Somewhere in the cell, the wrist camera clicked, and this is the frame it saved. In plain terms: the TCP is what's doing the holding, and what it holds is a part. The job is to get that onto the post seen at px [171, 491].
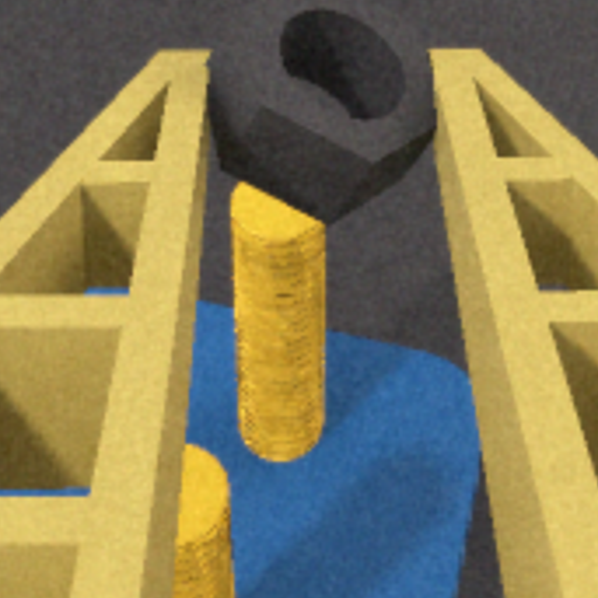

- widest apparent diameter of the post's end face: 115 px
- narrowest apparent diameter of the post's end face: 103 px
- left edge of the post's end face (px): (115, 495)
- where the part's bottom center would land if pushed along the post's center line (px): (299, 354)
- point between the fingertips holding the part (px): (319, 76)

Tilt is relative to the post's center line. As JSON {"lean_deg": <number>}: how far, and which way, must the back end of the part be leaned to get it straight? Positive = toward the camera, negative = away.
{"lean_deg": -5}

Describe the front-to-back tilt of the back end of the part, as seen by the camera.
Leaning toward the camera
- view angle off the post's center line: 31°
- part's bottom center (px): (299, 129)
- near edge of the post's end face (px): (171, 545)

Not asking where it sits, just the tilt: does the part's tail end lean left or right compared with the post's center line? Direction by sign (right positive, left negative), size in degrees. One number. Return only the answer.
23

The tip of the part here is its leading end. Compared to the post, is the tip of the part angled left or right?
Left.

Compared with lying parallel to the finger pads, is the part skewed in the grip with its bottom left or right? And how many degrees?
23° left

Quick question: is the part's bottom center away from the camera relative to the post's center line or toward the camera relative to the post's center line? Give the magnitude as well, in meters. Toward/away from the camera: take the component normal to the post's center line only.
0.0153 m away
